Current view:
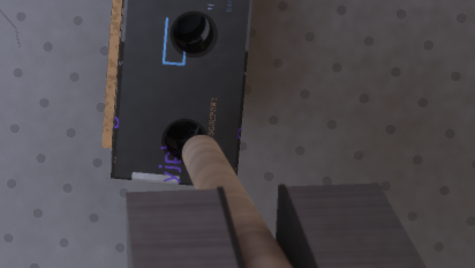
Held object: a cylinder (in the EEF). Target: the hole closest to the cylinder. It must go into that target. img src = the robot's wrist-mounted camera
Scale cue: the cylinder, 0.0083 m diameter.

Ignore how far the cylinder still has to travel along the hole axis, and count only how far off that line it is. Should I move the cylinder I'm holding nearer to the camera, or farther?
I should move it farther.
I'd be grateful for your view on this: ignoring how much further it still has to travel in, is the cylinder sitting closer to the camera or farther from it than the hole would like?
closer
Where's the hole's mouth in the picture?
(185, 141)
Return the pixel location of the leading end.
(201, 153)
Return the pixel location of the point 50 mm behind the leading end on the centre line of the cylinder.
(247, 245)
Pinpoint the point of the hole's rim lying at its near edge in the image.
(179, 122)
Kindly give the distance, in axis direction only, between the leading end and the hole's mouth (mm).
41.4 mm
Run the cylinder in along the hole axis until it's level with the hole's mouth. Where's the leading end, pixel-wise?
(185, 106)
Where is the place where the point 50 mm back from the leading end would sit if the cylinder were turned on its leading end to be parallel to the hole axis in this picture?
(233, 252)
